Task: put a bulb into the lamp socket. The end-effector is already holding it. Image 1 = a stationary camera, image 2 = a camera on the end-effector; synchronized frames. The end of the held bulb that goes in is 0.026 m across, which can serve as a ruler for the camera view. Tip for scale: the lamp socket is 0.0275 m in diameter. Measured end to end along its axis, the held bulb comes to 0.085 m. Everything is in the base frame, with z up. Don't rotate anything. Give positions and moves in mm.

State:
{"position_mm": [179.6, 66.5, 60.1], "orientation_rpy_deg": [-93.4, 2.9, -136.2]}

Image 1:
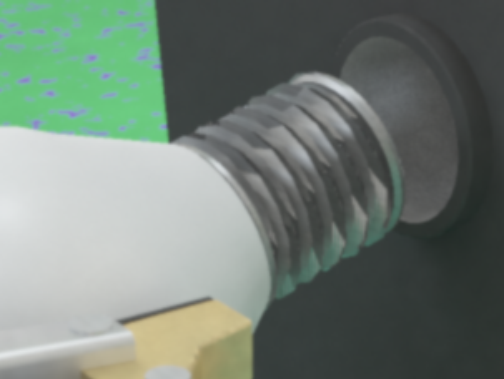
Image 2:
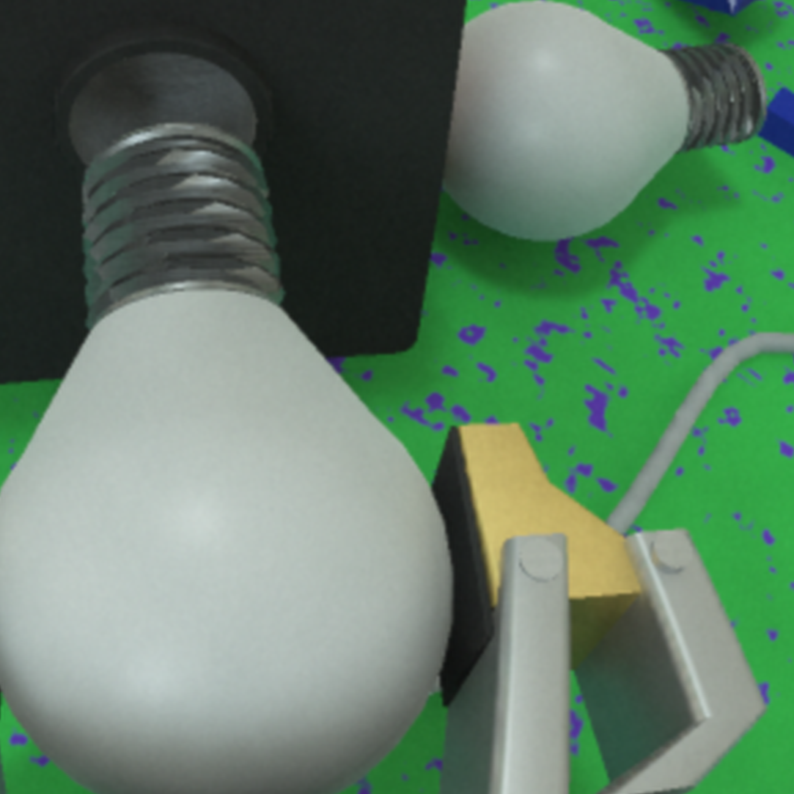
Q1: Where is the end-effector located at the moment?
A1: [179.6, 66.5, 60.1]
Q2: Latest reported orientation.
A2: [-93.4, 2.9, -136.2]
